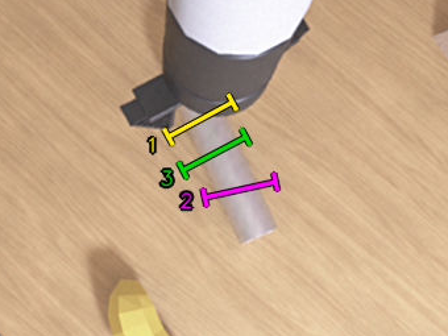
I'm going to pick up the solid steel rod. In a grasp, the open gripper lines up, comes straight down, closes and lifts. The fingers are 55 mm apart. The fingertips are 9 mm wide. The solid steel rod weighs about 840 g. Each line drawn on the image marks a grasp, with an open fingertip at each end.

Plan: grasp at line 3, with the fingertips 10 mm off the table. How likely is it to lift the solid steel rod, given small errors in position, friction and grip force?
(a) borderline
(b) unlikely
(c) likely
c
